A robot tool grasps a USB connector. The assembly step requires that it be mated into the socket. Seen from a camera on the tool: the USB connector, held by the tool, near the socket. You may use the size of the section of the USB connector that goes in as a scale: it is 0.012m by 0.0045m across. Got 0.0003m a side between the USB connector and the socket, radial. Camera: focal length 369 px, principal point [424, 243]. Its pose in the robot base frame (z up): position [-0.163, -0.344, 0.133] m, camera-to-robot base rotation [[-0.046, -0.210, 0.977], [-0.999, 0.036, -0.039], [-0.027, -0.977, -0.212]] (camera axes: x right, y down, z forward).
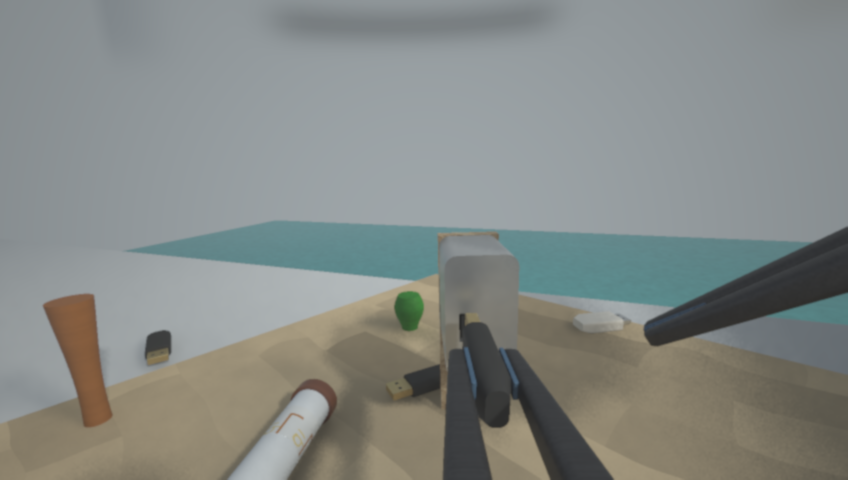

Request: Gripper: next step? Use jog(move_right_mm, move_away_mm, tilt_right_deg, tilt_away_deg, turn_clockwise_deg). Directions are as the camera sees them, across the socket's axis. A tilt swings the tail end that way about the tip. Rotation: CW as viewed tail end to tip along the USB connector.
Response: jog(-2.1, 3.3, 0, 0, -2)

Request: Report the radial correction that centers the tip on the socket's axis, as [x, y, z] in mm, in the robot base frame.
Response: [0.0, 1.1, -3.7]

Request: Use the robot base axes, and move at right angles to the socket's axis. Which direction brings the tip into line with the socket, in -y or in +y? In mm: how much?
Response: 1.1 mm +y

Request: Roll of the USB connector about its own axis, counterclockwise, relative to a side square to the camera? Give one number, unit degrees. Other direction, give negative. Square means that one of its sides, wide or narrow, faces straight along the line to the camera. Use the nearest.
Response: -18

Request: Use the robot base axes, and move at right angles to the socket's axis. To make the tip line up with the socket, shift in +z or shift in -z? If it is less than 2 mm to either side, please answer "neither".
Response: -z
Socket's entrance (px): [465, 327]
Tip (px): [470, 327]
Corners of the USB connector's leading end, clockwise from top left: [465, 312], [477, 312], [476, 341], [464, 341]
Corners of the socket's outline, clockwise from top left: [459, 313], [471, 313], [471, 341], [459, 342]
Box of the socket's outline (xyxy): [459, 313, 471, 342]
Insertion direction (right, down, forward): [-0.01, -0.21, 0.98]
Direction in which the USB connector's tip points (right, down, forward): [-0.02, -0.21, 0.98]
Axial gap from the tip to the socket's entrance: 7.8 mm
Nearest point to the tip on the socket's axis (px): [467, 336]
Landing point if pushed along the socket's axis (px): [468, 319]
